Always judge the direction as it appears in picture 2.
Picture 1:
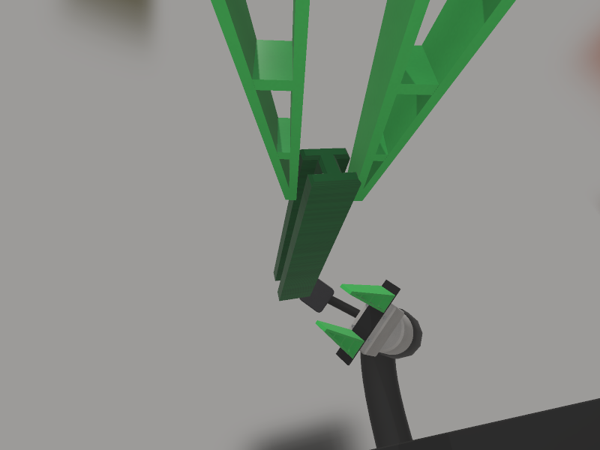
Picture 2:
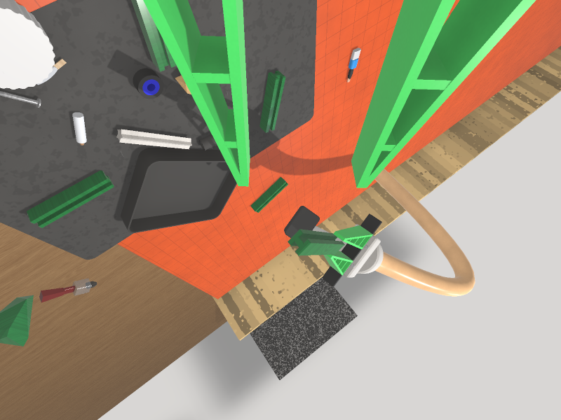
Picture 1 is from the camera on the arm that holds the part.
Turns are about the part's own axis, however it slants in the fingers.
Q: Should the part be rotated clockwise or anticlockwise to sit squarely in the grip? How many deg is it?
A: anticlockwise, 12.0°

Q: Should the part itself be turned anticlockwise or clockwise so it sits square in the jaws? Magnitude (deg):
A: anticlockwise, 12.0°

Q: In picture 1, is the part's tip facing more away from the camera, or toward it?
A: away
